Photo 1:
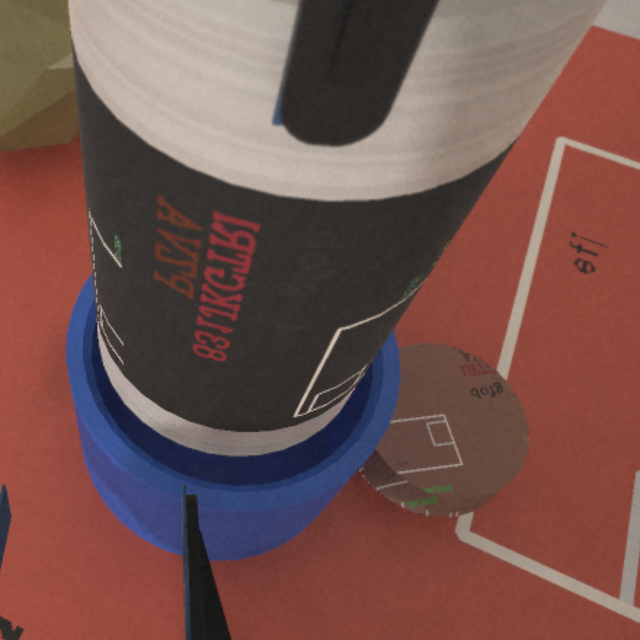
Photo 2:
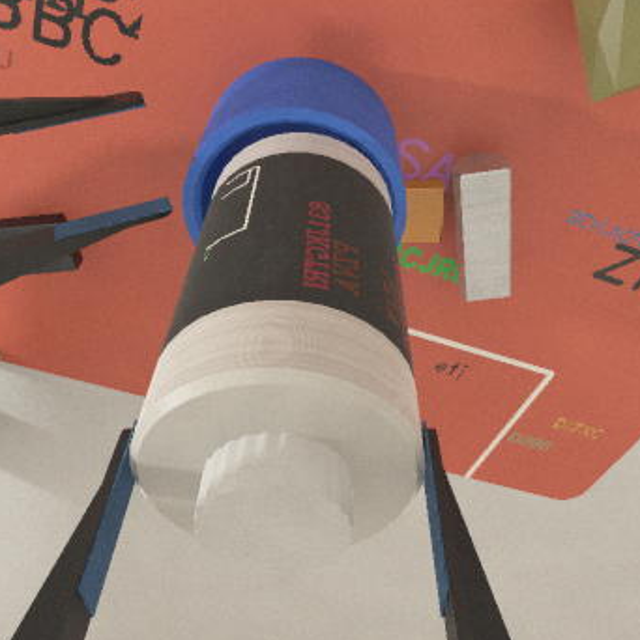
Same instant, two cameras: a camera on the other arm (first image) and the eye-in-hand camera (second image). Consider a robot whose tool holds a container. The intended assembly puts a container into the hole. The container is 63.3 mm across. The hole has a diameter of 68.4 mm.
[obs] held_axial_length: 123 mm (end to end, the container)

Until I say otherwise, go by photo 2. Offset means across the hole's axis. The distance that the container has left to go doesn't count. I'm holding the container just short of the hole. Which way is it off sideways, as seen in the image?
Right.
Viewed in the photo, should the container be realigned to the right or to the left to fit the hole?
Left
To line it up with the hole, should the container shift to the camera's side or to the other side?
the other side
